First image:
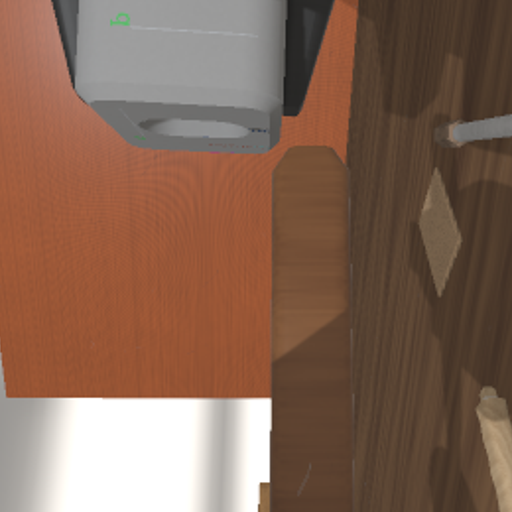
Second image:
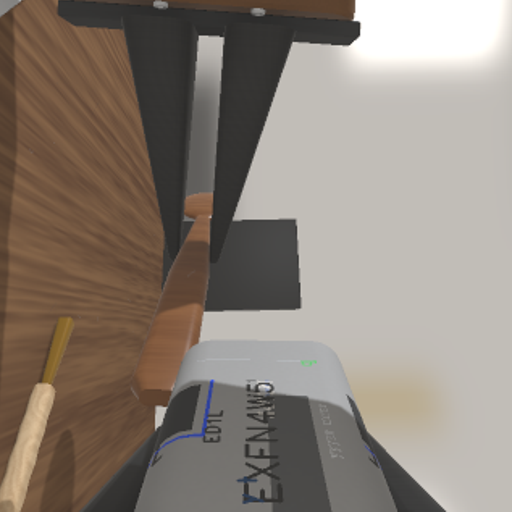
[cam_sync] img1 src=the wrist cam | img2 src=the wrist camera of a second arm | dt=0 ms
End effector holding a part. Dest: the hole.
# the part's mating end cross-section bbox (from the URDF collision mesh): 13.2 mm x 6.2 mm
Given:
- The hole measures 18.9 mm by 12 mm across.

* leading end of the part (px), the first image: [310, 149]
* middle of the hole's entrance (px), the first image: [195, 129]
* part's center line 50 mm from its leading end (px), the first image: [312, 452]
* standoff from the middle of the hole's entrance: 3.3 mm
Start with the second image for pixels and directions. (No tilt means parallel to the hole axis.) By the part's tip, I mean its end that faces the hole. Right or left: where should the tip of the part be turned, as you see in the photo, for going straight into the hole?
left
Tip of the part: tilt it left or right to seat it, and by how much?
Left by 3°
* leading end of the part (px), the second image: [158, 397]
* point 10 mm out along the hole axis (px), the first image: [192, 186]
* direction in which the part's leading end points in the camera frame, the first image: [0.00, -0.99, 0.17]
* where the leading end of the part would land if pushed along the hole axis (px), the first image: [311, 130]
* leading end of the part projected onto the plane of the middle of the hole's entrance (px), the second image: [154, 407]
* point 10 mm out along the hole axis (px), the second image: [256, 395]
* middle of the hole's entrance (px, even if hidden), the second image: [256, 423]
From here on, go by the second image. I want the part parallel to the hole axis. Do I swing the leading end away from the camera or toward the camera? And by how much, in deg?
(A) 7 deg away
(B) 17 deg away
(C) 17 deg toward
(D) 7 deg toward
D
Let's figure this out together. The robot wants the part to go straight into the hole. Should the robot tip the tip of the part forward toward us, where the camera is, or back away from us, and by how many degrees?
Forward toward us, 7 degrees.
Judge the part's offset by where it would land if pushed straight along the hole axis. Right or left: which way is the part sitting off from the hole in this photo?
left
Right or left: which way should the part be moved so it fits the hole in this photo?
right
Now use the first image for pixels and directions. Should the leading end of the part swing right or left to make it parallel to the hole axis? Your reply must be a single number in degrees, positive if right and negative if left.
+1
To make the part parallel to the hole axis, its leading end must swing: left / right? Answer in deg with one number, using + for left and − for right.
-1
